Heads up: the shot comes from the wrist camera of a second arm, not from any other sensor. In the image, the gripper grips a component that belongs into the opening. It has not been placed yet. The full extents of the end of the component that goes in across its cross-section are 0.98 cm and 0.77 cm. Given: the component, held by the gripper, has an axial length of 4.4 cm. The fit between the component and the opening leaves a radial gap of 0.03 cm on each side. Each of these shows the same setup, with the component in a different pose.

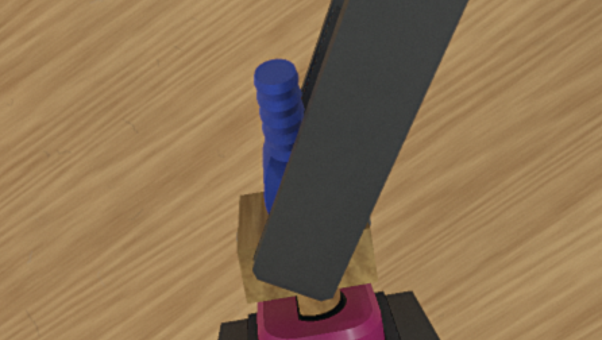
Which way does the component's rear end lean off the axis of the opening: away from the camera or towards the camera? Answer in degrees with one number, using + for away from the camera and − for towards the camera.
0
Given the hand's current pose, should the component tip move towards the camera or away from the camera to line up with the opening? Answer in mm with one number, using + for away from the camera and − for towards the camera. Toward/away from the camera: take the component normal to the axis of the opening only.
0.0
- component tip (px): (314, 300)
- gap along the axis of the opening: 0.6 mm

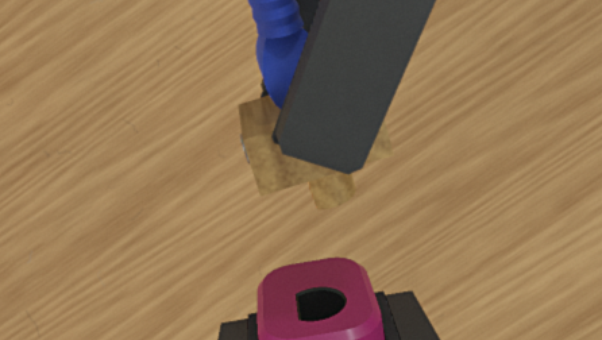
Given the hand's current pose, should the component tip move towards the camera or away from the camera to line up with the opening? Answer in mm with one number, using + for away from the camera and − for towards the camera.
+0.9
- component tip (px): (329, 197)
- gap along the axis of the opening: 20.5 mm

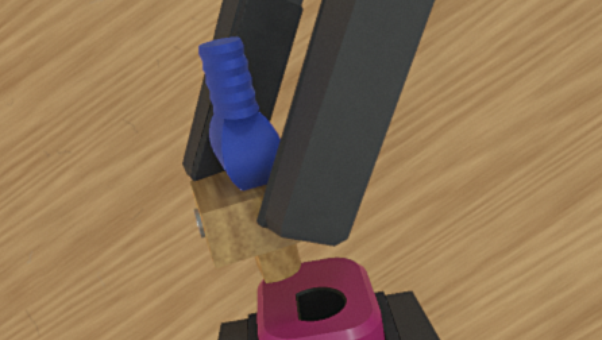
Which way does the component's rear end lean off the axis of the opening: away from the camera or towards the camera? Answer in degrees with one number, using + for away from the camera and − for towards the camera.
+5
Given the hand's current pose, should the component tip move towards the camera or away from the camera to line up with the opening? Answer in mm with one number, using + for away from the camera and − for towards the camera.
-2.8
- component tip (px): (275, 271)
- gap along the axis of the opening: 6.4 mm

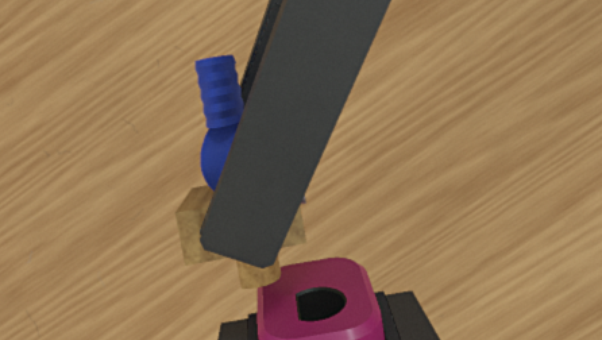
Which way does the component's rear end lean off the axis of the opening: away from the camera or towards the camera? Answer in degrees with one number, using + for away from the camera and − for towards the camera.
+11
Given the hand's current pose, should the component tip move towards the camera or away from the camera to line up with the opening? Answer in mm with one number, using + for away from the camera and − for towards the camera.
-8.0
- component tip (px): (256, 279)
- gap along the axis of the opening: 2.6 mm

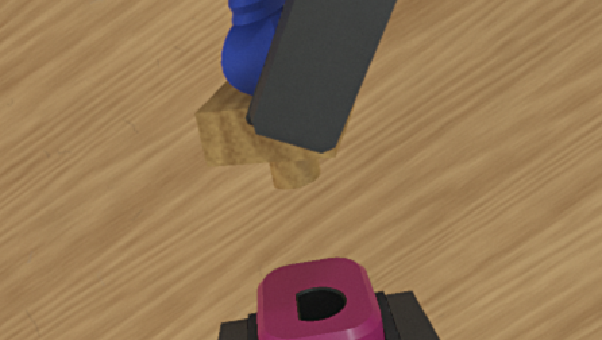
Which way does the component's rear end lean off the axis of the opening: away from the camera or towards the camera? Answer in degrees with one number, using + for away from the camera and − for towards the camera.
-3
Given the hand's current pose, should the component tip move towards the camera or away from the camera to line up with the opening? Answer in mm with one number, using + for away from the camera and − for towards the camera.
-3.5
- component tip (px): (294, 177)
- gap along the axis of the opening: 23.5 mm

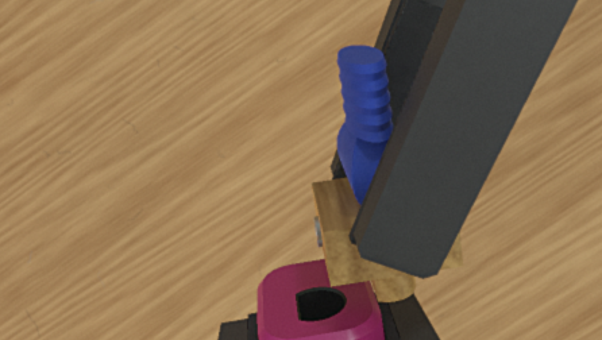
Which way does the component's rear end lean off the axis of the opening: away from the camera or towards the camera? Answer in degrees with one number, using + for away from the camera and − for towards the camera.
+2
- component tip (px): (389, 288)
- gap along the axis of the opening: 1.0 mm

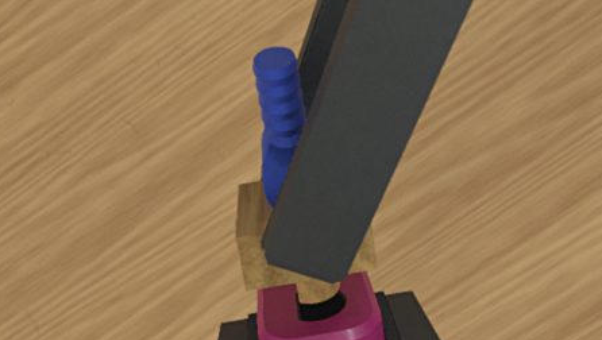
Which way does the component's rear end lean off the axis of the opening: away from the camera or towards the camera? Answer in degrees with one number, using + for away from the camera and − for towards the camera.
0
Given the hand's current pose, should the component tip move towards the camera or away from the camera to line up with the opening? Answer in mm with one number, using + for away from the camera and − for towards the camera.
0.0
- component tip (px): (313, 289)
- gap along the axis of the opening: 2.9 mm

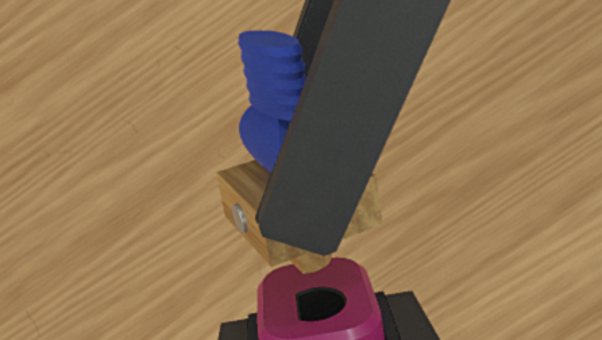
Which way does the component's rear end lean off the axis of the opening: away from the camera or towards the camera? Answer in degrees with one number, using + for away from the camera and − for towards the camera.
-3
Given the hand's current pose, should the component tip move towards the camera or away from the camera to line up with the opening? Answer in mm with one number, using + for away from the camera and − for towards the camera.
-6.0
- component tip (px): (306, 259)
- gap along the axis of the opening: 5.7 mm
